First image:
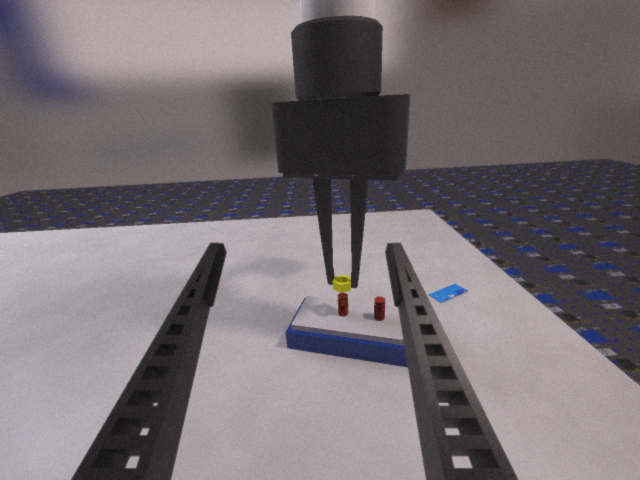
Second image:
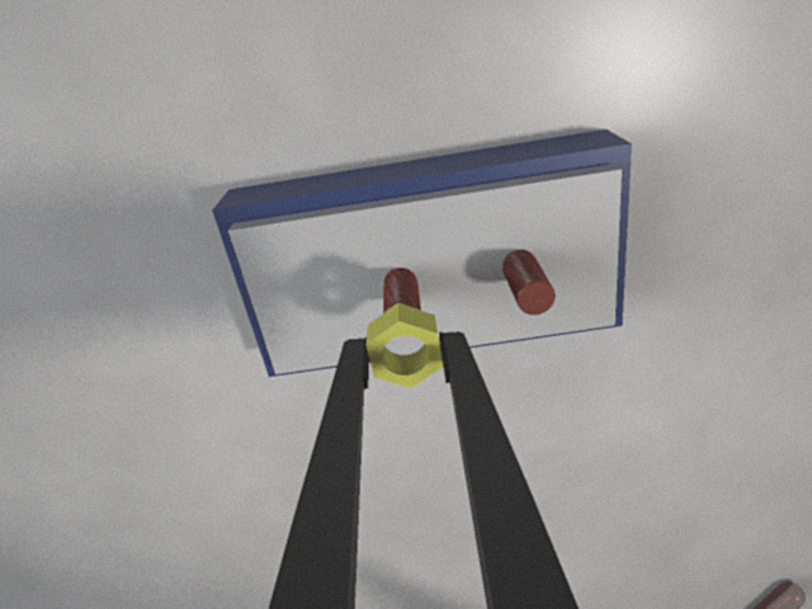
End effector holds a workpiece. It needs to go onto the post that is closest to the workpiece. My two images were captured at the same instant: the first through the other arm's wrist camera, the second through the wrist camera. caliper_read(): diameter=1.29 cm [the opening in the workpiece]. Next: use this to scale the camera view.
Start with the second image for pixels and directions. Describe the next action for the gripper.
It's lined up and straight, so slide it straight on.
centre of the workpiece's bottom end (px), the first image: (342, 287)
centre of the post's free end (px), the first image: (342, 295)
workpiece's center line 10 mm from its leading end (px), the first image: (342, 279)
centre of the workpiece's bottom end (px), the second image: (404, 335)
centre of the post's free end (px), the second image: (402, 319)
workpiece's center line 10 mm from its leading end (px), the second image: (405, 355)
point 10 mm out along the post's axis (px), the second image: (403, 336)
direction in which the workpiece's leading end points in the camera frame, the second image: [-0.03, -0.48, 0.87]
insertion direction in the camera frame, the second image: [-0.04, -0.49, 0.87]
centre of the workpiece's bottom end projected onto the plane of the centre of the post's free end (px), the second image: (403, 318)
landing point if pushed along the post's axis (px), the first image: (342, 295)
